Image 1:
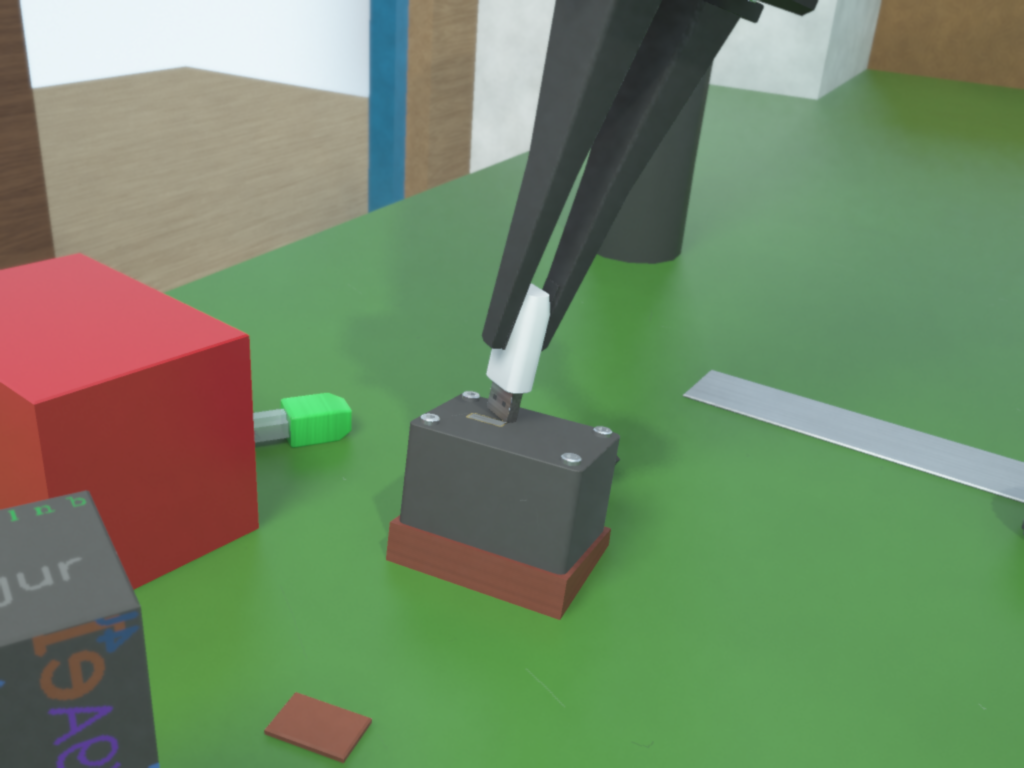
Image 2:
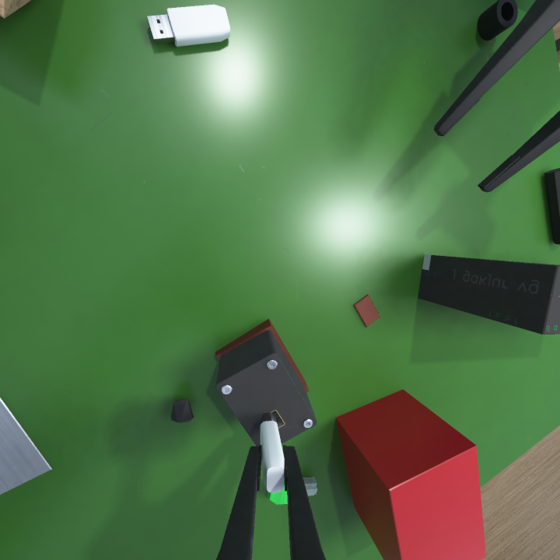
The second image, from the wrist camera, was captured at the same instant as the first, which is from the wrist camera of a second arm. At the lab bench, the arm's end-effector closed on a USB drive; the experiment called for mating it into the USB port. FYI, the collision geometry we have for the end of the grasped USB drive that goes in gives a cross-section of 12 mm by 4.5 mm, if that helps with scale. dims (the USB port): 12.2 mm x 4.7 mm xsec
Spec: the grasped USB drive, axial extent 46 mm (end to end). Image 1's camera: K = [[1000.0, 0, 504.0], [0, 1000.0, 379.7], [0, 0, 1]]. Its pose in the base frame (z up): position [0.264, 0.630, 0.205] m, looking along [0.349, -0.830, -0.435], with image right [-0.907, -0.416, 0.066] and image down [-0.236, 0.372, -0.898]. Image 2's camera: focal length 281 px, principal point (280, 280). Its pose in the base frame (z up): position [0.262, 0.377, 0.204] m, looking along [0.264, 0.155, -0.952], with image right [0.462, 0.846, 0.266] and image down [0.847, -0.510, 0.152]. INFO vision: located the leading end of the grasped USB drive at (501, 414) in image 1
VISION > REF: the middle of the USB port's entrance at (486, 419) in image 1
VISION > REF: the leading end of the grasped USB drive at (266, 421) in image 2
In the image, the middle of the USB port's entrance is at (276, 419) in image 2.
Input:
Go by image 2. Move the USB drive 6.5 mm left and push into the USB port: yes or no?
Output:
No. That move goes the wrong way. Swing the USB drive's back end 7° farther from the camera, pivoting on its tip. Roll it 29° counterclockwise, as seen from its back end. Shift the USB drive 6.5 mm right. Then push it straight in.
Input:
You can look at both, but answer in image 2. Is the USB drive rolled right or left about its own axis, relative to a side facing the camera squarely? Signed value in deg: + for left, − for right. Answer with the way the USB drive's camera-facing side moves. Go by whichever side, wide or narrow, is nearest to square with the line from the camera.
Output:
-8
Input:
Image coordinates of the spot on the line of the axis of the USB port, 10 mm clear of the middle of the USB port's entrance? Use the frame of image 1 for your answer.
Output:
(490, 391)
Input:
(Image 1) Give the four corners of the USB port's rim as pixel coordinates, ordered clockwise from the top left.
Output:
(467, 417), (473, 413), (505, 422), (500, 426)
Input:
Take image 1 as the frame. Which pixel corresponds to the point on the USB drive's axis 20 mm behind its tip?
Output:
(513, 361)
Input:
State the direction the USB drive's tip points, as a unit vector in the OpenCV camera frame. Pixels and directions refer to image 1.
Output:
[-0.21, 0.90, 0.39]
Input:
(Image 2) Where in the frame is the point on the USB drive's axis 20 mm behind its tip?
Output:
(270, 442)
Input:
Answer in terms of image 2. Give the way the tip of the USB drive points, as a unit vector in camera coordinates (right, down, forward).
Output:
[-0.13, -0.10, 0.99]
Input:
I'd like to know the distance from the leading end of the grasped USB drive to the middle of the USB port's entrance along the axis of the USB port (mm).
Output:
0.9
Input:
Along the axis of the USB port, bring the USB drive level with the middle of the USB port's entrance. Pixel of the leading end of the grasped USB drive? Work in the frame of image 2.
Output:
(266, 420)
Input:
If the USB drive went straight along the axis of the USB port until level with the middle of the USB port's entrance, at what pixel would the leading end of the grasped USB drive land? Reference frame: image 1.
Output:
(500, 417)
